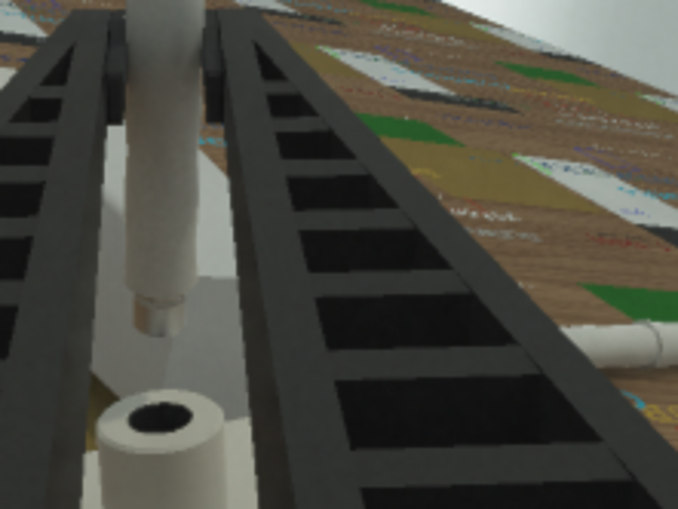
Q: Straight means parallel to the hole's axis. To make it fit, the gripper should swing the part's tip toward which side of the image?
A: Right

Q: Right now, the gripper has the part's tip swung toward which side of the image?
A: Left

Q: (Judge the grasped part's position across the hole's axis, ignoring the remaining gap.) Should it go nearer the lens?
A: Yes

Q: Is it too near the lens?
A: No

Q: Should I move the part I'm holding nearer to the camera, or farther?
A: I should move it nearer.

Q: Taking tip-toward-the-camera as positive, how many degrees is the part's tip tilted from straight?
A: -9 degrees

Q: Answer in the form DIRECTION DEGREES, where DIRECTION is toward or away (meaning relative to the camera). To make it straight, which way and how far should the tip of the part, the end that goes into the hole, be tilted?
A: toward 9

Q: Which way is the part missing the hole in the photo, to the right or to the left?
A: It's missing it to the right.

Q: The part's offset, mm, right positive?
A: 0.6 mm
